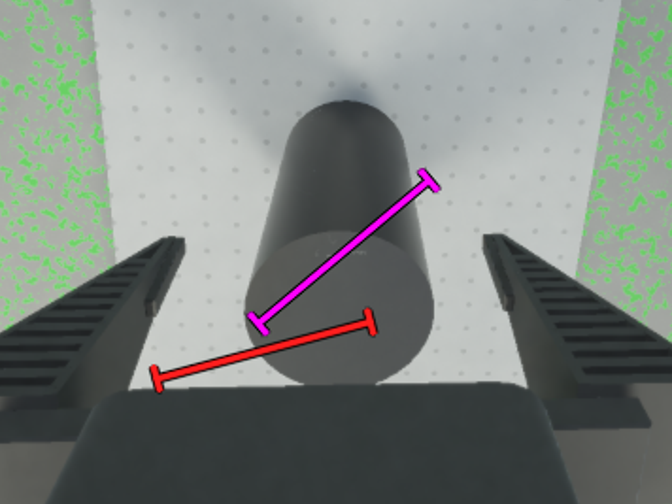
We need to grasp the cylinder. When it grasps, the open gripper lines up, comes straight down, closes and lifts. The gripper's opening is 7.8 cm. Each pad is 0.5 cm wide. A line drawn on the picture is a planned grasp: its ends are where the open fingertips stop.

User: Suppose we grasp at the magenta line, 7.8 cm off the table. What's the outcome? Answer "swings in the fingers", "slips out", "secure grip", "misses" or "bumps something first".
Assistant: secure grip
